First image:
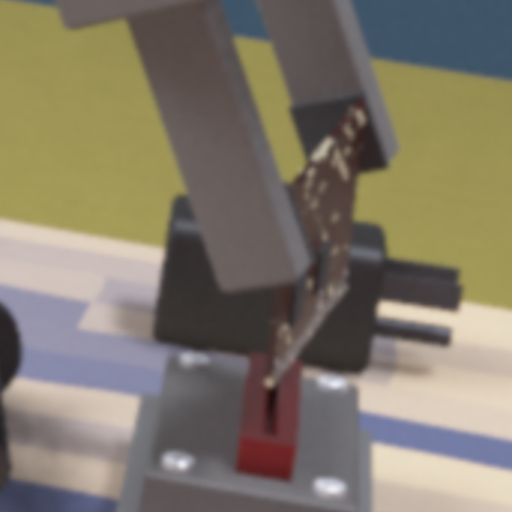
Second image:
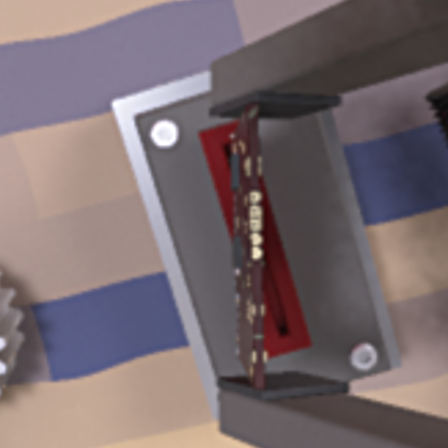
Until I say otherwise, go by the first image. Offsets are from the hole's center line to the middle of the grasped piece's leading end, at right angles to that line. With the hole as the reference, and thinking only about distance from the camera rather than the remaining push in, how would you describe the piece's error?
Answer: Closer to the camera than the target

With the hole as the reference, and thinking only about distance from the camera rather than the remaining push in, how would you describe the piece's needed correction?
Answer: Further from the camera

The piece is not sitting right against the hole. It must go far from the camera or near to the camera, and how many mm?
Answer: Far from the camera, by 3.0 mm.

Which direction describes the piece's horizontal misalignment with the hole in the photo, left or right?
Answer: Right

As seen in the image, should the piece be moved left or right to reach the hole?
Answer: Left

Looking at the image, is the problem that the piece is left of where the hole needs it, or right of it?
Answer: It's right of it.

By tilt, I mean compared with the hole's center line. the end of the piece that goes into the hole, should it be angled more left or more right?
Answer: left

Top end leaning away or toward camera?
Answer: toward

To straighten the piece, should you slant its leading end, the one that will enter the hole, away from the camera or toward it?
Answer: toward

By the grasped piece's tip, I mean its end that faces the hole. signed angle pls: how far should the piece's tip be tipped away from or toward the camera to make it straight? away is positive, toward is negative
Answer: -11°

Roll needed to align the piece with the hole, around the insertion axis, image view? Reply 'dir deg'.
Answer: ccw 16

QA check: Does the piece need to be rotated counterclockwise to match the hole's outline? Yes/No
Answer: Yes

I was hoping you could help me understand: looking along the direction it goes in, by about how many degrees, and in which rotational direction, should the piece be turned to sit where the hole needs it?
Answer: 16° counterclockwise
